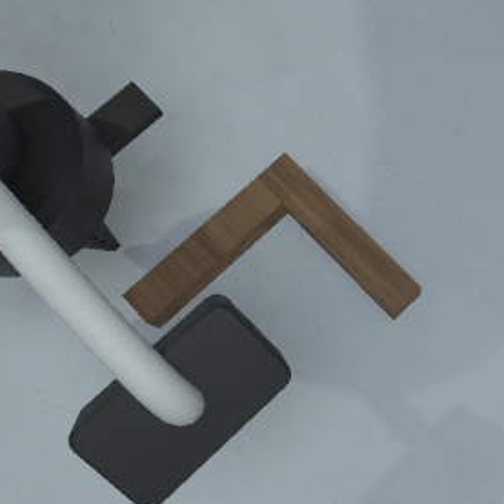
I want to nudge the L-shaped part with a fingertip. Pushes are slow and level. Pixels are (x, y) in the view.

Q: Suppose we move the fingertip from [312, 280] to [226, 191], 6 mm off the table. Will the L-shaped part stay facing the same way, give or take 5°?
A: Yes
